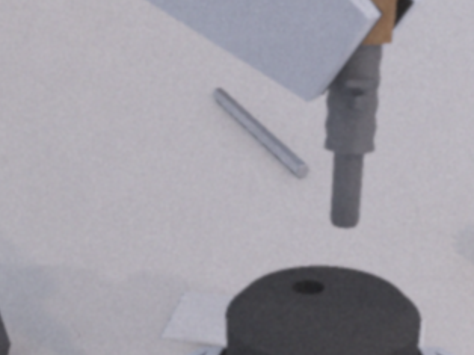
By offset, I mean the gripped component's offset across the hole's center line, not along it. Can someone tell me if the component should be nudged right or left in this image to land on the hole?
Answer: It should be nudged left.

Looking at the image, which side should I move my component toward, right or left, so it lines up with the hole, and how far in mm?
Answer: Left, 5.4 mm

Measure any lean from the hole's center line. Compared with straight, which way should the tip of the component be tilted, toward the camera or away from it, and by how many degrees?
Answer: Away from the camera, 2°

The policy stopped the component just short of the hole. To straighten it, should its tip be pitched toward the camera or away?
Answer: Its tip should be pitched away from the camera.

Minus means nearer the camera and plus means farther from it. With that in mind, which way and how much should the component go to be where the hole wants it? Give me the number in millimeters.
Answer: -3.4 mm

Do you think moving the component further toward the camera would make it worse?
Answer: No

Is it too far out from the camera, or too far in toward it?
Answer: Too far out from the camera, 3.4 mm.
